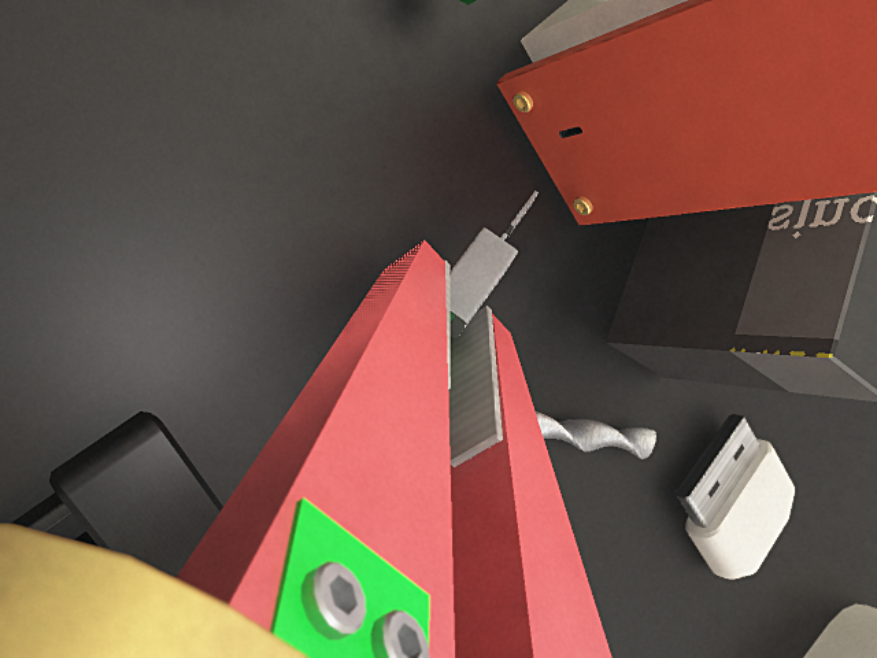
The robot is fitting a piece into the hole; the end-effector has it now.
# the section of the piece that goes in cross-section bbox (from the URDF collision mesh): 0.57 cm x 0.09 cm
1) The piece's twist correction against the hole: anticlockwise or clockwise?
The twist correction is clockwise.
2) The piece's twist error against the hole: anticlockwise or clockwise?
The twist error is anticlockwise.
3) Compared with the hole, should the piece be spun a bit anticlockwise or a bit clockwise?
clockwise
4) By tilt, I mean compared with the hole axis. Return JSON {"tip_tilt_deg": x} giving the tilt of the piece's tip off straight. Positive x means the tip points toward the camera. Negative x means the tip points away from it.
{"tip_tilt_deg": 3}
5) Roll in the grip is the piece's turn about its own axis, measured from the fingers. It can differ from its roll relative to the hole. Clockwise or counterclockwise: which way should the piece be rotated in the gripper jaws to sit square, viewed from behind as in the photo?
Clockwise
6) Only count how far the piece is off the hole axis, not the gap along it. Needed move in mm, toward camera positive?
2.8 mm
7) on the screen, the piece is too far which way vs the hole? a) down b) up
a
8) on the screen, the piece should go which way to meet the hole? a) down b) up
b
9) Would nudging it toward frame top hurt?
No
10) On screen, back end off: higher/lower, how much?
Lower, 8°
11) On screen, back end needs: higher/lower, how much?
Higher, 8°
